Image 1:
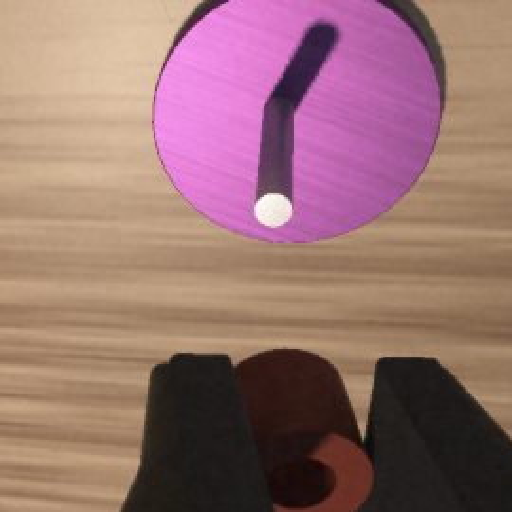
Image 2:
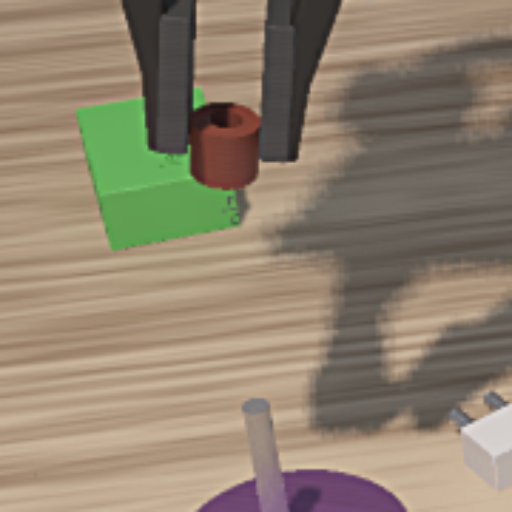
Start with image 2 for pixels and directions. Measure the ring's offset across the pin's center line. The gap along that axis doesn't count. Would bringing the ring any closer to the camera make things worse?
No
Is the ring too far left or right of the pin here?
right
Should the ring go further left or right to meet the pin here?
left
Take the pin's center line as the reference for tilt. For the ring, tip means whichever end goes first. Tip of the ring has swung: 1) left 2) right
1
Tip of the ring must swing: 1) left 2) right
2
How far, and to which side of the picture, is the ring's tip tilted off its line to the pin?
10° to the left
